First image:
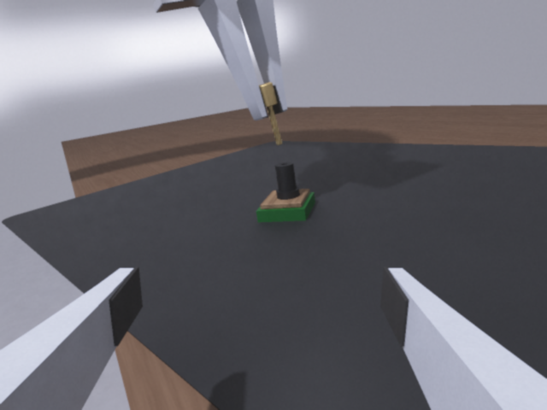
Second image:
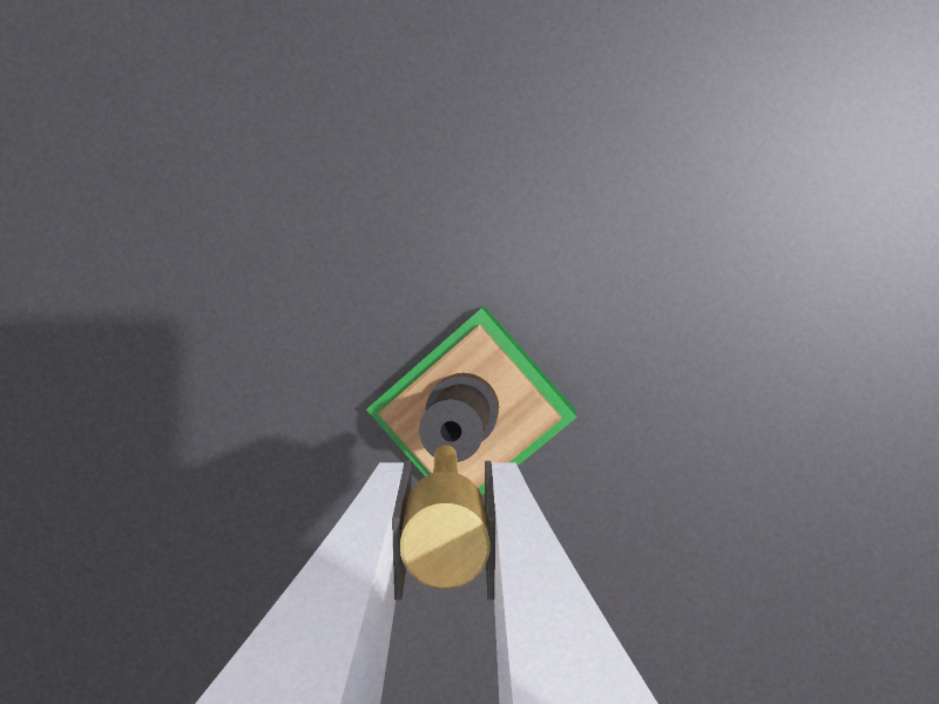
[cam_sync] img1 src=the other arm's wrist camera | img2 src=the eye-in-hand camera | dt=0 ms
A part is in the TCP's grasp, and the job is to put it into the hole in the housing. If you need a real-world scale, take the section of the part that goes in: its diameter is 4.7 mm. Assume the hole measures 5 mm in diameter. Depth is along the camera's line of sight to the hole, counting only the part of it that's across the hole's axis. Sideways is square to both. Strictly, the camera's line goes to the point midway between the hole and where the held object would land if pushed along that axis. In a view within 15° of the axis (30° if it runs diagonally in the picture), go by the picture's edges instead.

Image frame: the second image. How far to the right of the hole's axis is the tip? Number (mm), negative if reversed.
1.3
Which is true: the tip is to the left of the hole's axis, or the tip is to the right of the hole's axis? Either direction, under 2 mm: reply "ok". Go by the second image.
ok
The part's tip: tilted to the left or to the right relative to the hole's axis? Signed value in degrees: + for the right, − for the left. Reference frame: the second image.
-7
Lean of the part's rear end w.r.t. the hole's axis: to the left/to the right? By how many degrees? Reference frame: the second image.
Right, 7°
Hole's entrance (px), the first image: (284,164)
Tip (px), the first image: (279,144)
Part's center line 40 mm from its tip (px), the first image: (266,94)
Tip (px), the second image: (445,455)
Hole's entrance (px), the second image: (451,431)
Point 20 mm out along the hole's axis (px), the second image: (438,454)
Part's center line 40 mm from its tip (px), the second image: (445,528)
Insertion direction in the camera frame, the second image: [0.10, -0.13, 0.99]
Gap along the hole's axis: 16.2 mm
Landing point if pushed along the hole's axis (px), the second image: (455,436)
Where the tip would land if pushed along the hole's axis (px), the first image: (282,164)
